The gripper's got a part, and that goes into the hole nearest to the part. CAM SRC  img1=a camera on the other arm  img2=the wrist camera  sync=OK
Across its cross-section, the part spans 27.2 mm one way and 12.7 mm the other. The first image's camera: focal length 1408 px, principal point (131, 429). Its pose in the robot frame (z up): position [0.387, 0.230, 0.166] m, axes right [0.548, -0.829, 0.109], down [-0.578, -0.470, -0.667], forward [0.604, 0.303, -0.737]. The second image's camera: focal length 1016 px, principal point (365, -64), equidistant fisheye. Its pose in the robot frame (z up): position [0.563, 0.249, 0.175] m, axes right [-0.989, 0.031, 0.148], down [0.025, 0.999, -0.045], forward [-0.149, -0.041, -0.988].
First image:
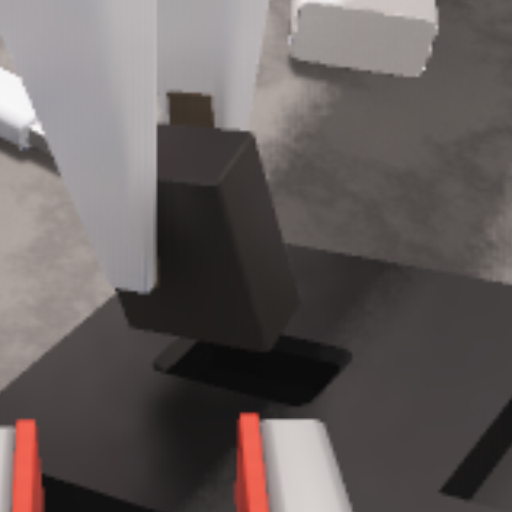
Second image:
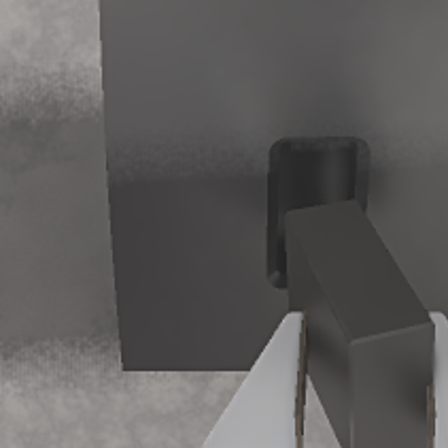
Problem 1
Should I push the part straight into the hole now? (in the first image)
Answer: No. Swing the part's tail end 6.6° right and 9.1° to the far side, pivoting on its leading end. Turn it 3.5° clockwise, as seen from its tail end. Move the part 4.8 mm right and 3.2 mm to the near side. Then push it straight in.
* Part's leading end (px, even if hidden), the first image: (214, 315)
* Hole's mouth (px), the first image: (250, 360)
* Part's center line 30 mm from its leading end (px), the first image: (165, 171)
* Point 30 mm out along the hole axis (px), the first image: (225, 200)
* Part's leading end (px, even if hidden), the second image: (322, 269)
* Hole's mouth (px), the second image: (316, 216)
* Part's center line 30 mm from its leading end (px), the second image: (382, 383)
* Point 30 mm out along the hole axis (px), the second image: (336, 325)
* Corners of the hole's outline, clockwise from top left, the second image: (280, 147), (359, 147), (350, 279), (277, 280)
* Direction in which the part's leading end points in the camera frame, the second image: [-0.33, -0.30, 0.90]
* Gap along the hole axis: 7.8 mm
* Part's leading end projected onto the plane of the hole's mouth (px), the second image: (318, 243)
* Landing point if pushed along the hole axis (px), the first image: (220, 354)
